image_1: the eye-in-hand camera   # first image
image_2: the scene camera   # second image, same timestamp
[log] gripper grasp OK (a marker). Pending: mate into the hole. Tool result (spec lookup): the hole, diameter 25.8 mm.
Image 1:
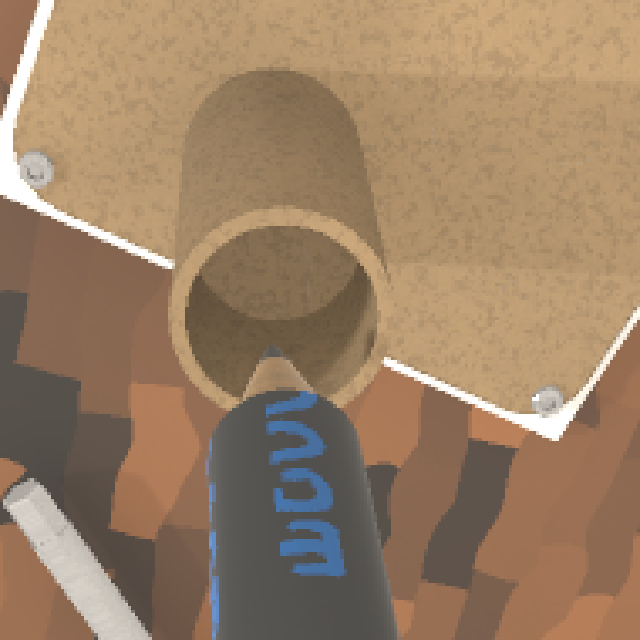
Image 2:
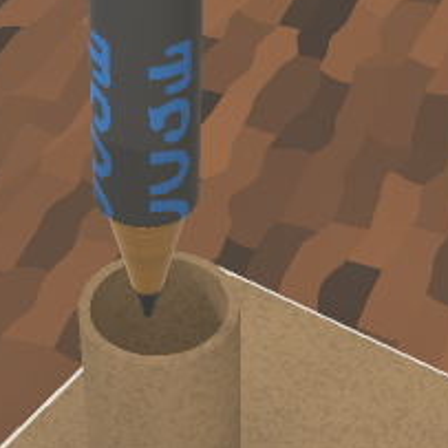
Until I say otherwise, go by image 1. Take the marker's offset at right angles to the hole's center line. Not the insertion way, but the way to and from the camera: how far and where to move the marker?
3.6 mm closer to the camera
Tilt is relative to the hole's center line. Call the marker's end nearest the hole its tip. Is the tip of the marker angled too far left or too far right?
Too far left
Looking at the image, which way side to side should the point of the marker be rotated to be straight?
Right
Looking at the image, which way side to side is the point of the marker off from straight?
Left
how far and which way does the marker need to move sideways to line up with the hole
1.5 mm right
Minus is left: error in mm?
-1.5 mm
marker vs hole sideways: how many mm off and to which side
1.5 mm, left
